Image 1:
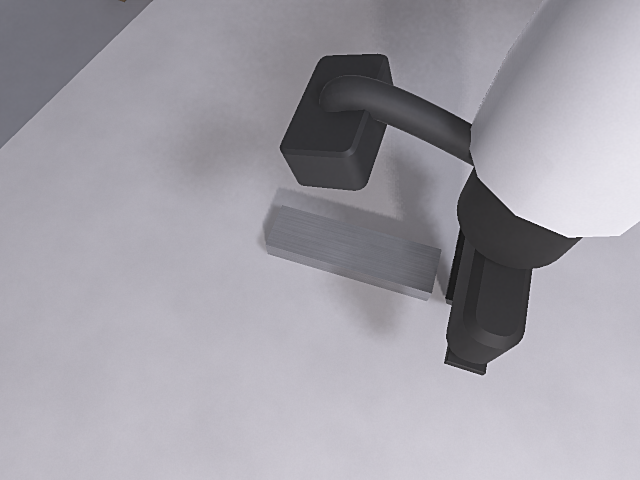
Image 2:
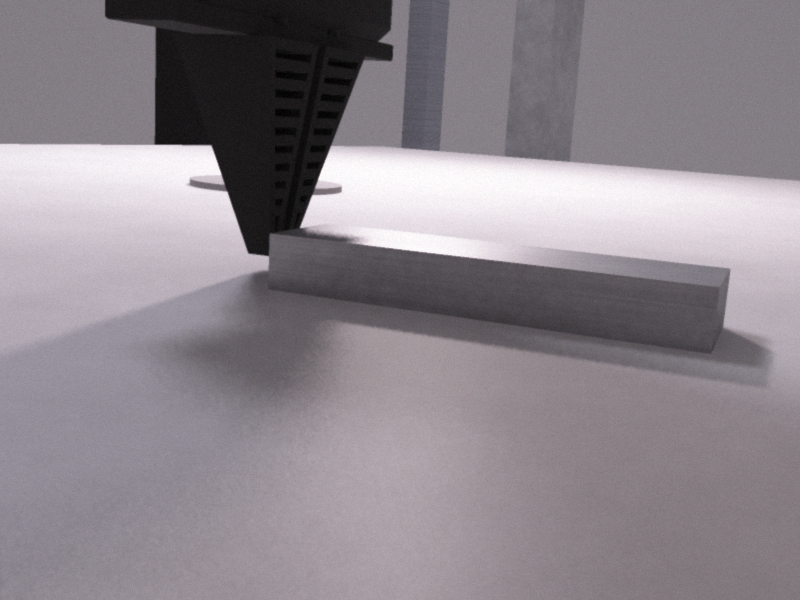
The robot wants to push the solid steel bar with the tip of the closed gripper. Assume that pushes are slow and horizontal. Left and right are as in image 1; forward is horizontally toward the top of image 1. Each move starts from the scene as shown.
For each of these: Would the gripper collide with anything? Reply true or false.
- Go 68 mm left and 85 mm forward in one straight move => true
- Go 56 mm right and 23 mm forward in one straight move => false
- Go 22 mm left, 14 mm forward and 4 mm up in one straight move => true
